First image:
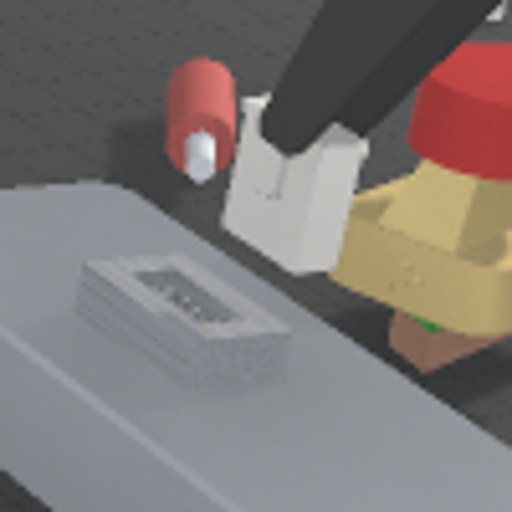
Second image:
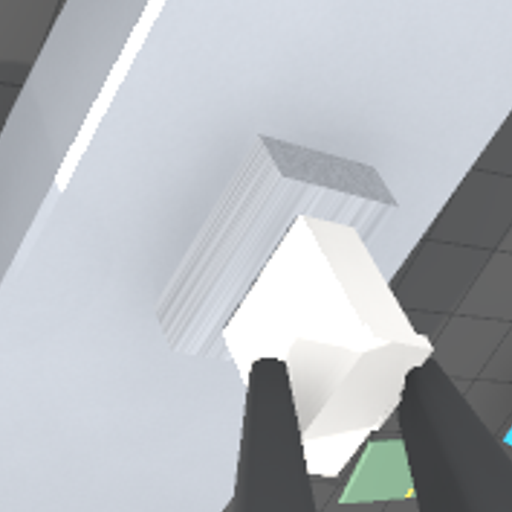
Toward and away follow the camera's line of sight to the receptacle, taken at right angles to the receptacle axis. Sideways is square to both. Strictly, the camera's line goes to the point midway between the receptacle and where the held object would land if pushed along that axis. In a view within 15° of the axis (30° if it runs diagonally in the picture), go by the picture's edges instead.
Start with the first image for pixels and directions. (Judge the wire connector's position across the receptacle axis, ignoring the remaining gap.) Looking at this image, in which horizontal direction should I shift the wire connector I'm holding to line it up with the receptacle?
To the left.

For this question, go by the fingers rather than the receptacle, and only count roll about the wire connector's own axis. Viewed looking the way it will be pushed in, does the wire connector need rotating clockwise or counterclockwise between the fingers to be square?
counterclockwise

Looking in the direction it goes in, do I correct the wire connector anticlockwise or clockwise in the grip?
anticlockwise

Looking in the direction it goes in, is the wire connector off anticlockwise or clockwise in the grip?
clockwise
